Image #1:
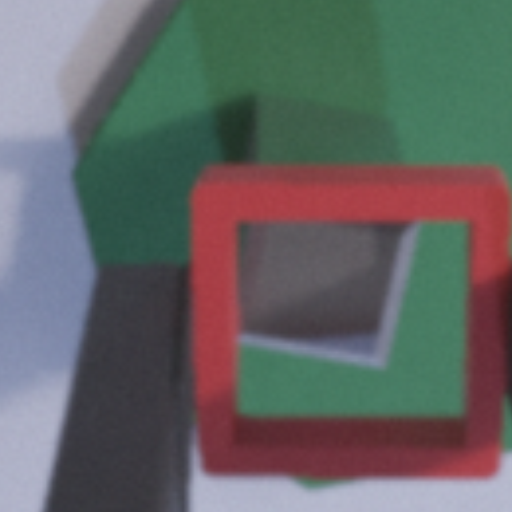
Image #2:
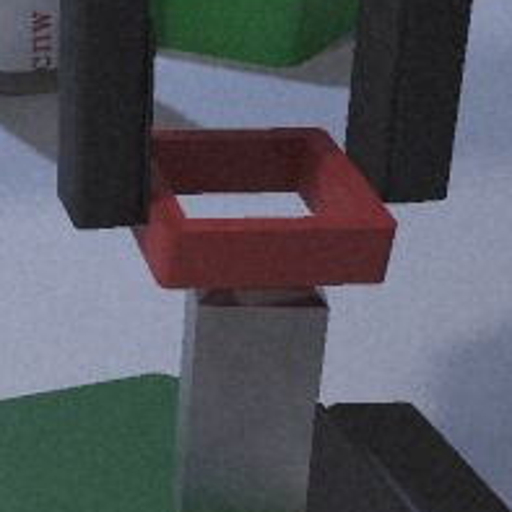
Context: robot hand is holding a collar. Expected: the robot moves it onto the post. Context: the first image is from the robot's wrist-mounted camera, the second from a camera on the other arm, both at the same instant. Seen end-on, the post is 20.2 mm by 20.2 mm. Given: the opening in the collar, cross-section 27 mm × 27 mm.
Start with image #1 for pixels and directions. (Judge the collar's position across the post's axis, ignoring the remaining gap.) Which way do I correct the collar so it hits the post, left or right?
left
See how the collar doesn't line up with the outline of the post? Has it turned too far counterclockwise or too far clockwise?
counterclockwise
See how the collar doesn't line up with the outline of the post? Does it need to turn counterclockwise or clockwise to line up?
clockwise
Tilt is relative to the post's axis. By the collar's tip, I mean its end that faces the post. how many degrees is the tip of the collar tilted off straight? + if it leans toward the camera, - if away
-4.3°
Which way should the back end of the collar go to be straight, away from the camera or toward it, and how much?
Away from the camera, 4.3 degrees.
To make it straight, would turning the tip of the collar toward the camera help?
Yes
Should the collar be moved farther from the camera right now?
No
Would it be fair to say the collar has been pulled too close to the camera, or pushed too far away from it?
pushed
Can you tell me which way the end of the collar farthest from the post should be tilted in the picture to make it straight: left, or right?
Right
